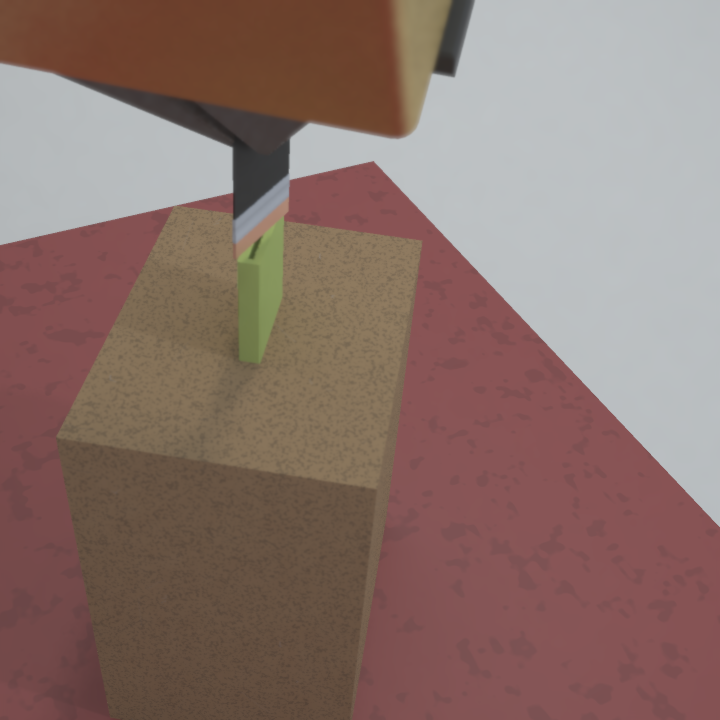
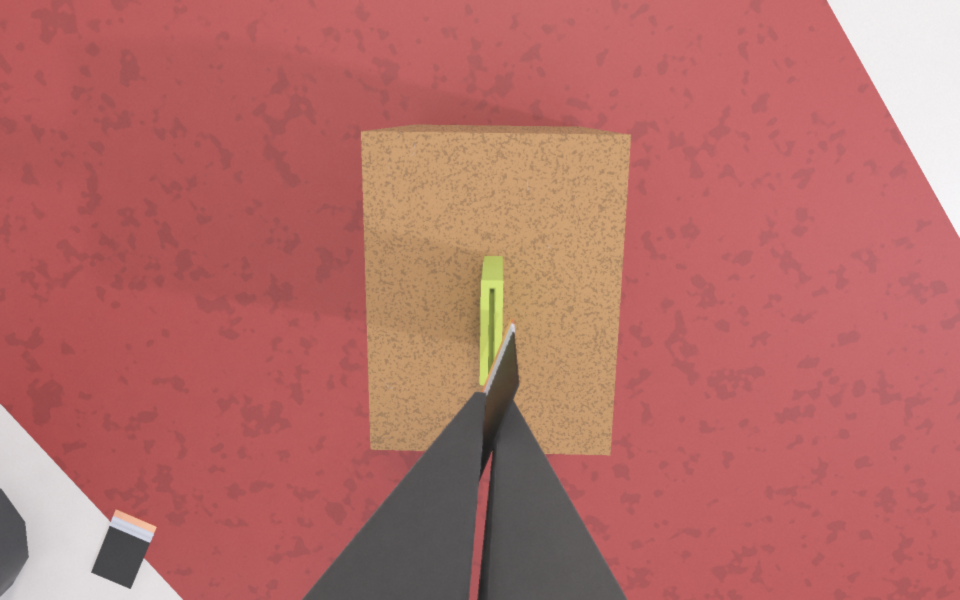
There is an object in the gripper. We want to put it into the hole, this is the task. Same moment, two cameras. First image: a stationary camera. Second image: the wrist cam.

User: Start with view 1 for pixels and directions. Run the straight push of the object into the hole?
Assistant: No. Twist the object 20° counterclockwise, as seen from its tail end. Move the object 6 mm to the far side. Then push it straight in.
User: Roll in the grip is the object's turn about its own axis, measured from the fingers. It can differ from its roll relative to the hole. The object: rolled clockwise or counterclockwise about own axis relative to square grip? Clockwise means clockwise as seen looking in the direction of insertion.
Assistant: Clockwise
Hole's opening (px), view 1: (261, 229)
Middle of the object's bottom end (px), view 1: (261, 234)
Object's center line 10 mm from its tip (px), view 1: (262, 195)
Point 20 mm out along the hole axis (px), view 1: (261, 152)
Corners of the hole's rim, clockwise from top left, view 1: (269, 202), (274, 203), (253, 258), (247, 257)
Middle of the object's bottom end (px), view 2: (495, 360)
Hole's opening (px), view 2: (491, 333)
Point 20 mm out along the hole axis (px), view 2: (490, 362)
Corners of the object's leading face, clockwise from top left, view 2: (510, 318), (513, 319), (481, 400), (478, 398)
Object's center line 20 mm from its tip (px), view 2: (496, 392)
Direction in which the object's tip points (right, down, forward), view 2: [0.02, -0.26, 0.97]
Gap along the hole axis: 3 mm
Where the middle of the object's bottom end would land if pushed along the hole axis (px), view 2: (495, 356)
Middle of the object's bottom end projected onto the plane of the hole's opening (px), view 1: (261, 244)
